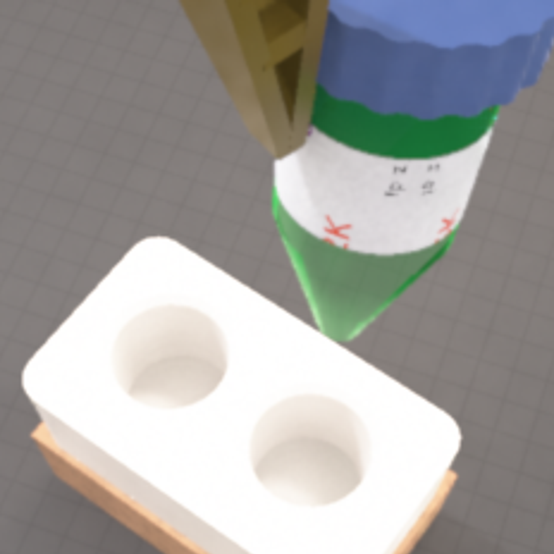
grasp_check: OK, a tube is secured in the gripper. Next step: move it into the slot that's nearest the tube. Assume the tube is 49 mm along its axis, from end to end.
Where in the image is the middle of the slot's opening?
(310, 445)
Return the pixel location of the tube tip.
(338, 326)
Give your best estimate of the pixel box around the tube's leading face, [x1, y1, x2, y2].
[319, 311, 358, 341]
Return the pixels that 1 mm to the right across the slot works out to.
5.3
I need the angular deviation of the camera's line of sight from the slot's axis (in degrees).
25
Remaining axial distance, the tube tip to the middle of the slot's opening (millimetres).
42 mm
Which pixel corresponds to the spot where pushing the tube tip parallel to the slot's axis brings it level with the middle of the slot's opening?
(321, 450)
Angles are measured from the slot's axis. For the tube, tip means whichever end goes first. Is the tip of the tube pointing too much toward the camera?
Yes
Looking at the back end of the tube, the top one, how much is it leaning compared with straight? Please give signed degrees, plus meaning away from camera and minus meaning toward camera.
+10°
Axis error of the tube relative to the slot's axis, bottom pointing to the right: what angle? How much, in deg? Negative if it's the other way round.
-4
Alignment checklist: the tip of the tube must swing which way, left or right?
right
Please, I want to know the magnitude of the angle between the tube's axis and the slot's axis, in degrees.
11
